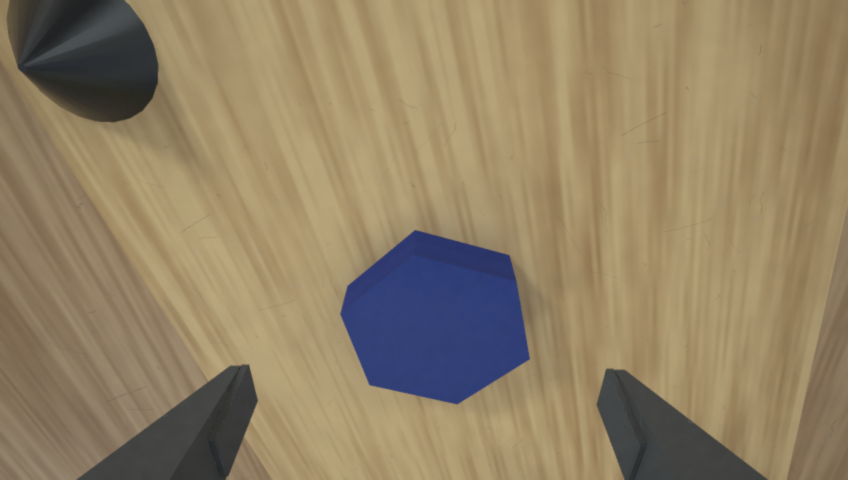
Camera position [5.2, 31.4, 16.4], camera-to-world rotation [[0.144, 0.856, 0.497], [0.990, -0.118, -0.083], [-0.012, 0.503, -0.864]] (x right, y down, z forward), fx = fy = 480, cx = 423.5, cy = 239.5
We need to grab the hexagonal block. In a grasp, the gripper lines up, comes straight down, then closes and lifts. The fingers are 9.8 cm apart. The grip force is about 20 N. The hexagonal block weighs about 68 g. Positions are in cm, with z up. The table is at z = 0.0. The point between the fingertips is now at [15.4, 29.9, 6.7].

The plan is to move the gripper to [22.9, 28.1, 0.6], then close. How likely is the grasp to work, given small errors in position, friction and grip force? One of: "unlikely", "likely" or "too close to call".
unlikely

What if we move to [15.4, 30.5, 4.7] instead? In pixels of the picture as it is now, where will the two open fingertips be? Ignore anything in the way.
[294, 331] and [601, 335]

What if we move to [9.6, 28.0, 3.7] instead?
[158, 160] and [505, 163]
